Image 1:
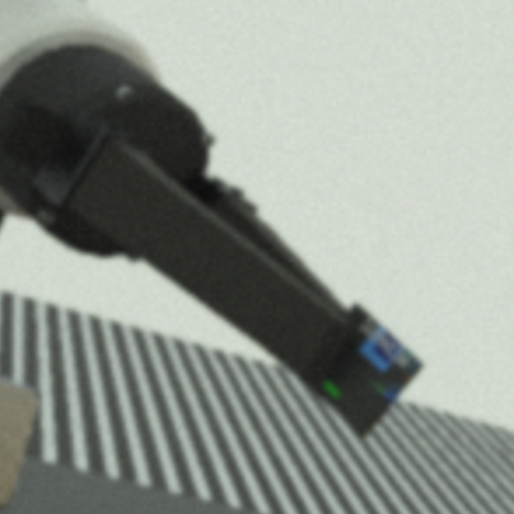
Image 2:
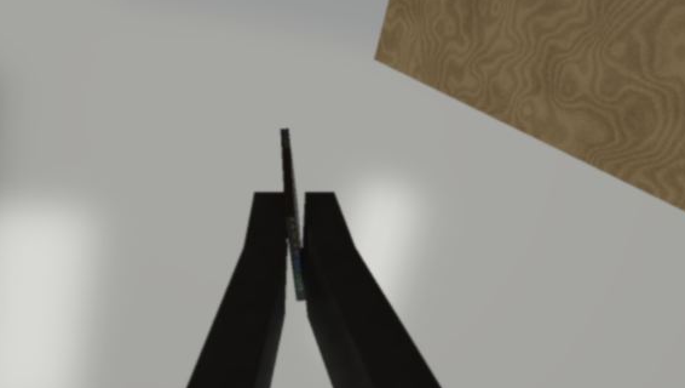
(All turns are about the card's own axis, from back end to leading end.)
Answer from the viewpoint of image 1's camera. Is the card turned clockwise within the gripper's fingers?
yes
